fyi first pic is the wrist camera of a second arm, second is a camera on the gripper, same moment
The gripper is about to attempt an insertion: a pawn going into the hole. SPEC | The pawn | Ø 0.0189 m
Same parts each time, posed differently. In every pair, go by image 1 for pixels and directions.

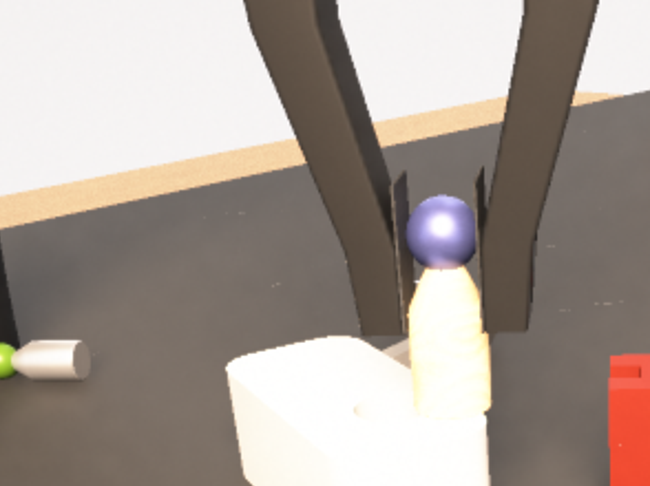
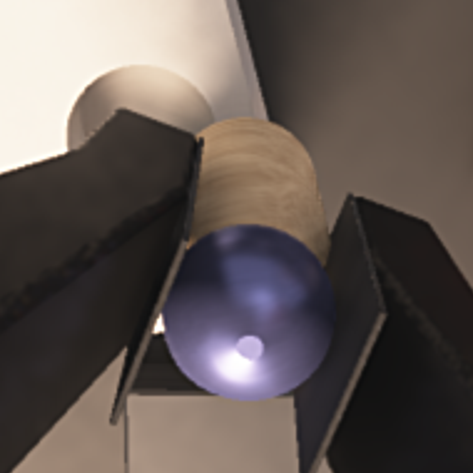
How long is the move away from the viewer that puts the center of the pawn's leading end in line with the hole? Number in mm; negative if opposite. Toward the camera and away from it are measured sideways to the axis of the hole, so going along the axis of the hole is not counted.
4
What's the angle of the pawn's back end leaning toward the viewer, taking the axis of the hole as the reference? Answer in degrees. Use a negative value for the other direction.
0
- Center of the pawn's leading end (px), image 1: [452, 406]

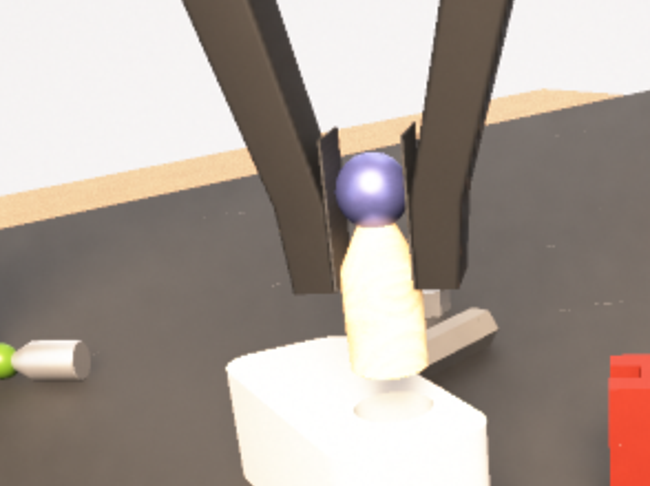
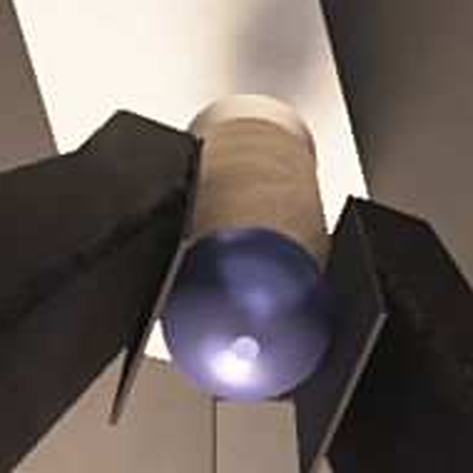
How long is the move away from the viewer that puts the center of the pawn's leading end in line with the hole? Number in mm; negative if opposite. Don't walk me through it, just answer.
0
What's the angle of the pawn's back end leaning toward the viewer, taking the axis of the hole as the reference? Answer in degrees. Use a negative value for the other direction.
0
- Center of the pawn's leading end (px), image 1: [389, 366]

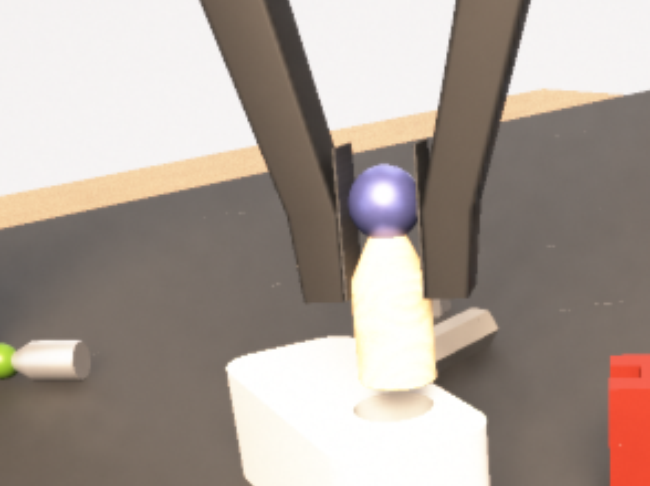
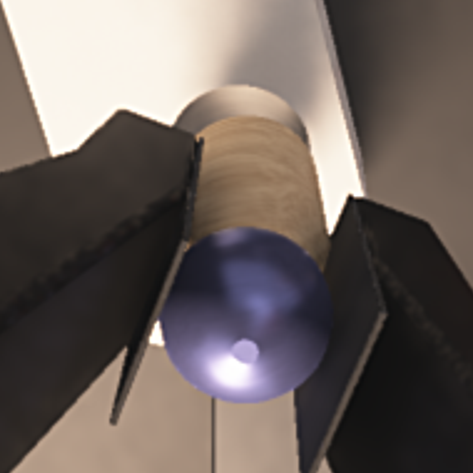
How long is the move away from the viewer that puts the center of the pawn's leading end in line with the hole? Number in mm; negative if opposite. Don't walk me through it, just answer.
1
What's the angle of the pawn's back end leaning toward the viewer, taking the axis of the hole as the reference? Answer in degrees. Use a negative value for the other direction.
-5
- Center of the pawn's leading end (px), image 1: [397, 380]

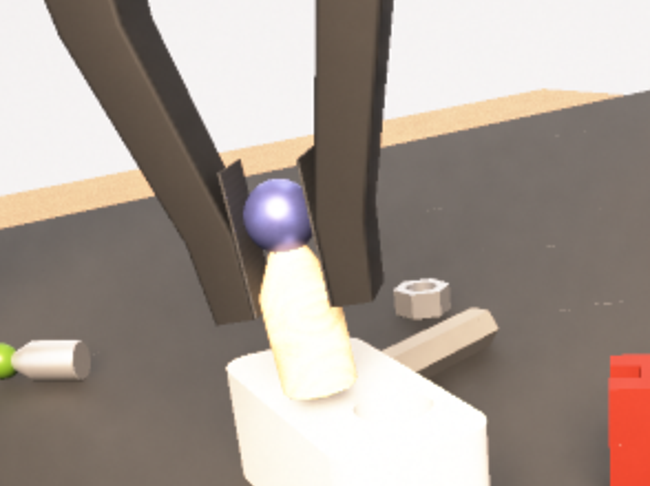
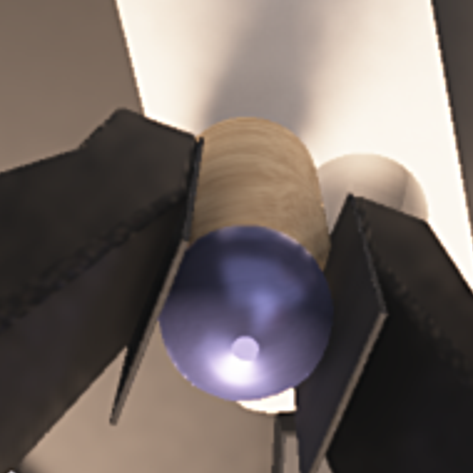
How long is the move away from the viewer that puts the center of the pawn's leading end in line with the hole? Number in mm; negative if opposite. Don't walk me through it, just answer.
-5
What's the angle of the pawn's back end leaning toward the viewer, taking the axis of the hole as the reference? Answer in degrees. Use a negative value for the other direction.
-2
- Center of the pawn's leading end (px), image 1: [320, 385]

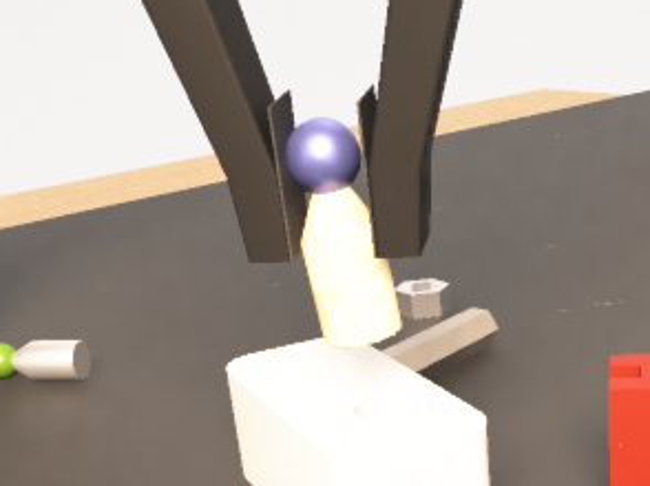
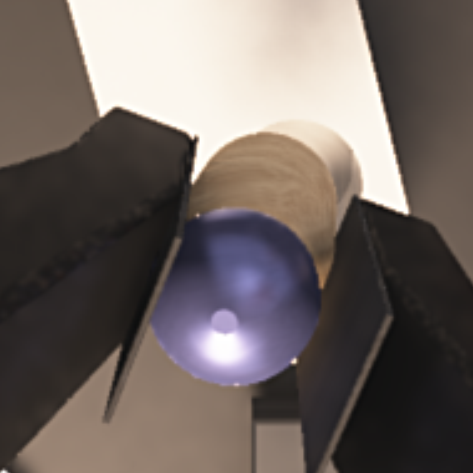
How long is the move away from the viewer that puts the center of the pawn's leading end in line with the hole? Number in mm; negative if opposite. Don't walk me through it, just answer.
-1
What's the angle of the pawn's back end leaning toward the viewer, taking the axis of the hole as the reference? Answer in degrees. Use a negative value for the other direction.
-1
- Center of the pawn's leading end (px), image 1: [363, 333]
